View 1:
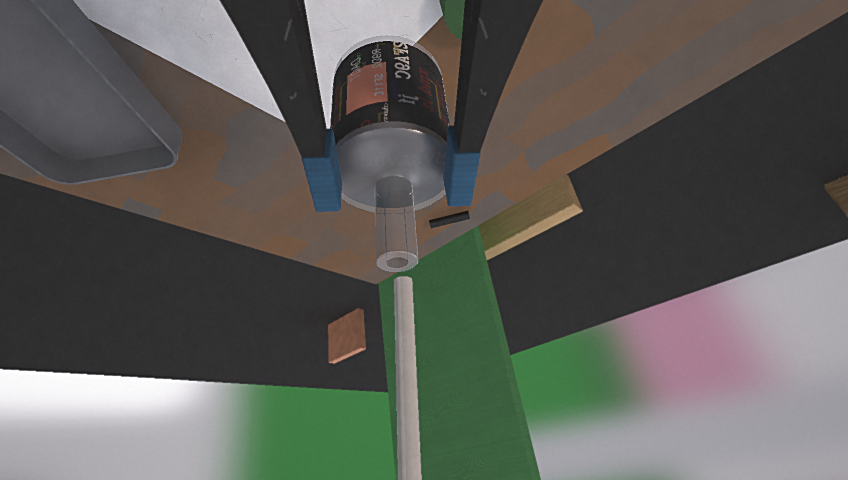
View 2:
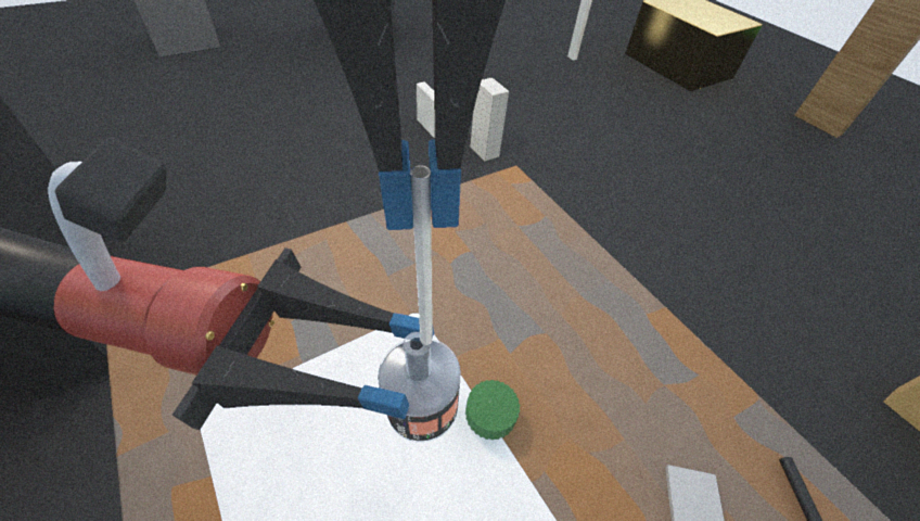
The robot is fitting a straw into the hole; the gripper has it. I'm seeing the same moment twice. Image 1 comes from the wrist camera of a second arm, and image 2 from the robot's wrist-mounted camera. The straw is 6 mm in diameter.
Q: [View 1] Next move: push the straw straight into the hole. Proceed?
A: No. Shift the straw 0.0016 m to the left and 0.0049 m toward the viewer. Then guide it straight in.
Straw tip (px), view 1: (403, 280)
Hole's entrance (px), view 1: (397, 262)
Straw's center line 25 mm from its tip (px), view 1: (405, 356)
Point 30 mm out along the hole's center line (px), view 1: (401, 354)
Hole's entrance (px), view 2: (416, 343)
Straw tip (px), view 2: (426, 339)
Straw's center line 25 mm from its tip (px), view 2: (425, 314)
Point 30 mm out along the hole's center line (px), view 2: (413, 312)
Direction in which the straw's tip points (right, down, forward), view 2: [-0.04, 0.60, 0.80]
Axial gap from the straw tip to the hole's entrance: 0.0040 m
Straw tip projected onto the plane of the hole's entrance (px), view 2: (426, 343)
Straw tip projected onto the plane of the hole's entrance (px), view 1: (402, 269)

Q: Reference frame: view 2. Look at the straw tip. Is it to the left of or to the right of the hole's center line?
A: Right

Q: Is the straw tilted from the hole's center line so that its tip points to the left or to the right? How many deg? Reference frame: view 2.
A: Left, 0.4 degrees
